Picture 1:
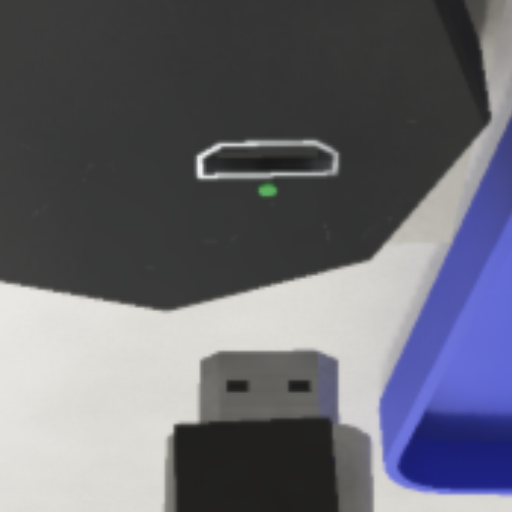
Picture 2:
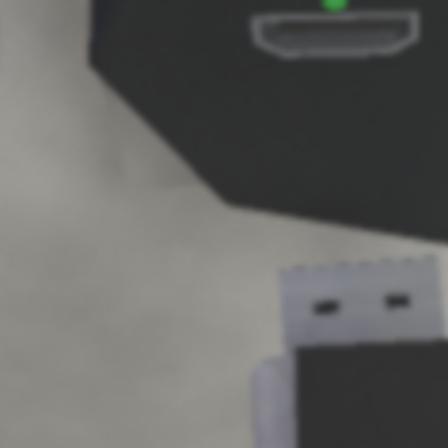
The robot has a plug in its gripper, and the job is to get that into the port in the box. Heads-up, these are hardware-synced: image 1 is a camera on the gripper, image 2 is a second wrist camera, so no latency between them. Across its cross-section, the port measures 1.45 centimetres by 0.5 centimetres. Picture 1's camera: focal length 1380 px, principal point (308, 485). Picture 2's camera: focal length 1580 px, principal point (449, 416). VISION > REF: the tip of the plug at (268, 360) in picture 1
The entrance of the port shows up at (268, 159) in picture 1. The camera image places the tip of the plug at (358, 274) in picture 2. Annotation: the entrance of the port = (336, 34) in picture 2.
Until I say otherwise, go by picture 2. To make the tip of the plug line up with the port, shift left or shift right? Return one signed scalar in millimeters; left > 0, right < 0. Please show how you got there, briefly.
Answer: Tip at (358, 274), port at (336, 34)
Gap along the axis ≈ 25.7 mm
Pushed straight in, it lands at (348, 38)
Its miss has a component of 12.2 px right
Scale that way ≈ 10.51 px/mm
Offset = 12.2 / 10.51 = 1.2 mm
=> 1.2

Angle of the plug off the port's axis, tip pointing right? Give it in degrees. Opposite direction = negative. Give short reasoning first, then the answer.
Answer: Tip at (358, 274)
10 mm back along its center line: (368, 375)
If it were straight, that would be at (363, 375)
The difference has a component of 5.4 px right
At about 11.6 px/mm, that's 5.4 / 11.6 = 0.5 mm
Its tail end leans asin(0.5 / 10) = 3° that way, so its tip points left
=> -3

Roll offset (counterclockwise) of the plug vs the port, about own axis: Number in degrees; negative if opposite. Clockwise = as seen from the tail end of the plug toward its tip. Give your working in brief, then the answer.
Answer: Across its tip, its midline runs from (280, 280) to (437, 267)
Matched to the port, that would run from (279, 280) to (437, 268)
So it's rolled about 1° counterclockwise
=> 1
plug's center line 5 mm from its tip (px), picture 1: (269, 403)
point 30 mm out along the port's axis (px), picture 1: (282, 399)
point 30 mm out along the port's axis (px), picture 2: (347, 313)
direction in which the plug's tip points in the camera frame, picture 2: [-0.11, -0.91, 0.40]
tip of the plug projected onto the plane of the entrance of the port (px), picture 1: (257, 155)

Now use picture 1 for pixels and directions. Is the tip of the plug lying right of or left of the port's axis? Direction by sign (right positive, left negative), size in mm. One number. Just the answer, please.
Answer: -1.1

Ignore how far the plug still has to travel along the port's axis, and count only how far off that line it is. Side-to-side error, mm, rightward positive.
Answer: -1.1 mm
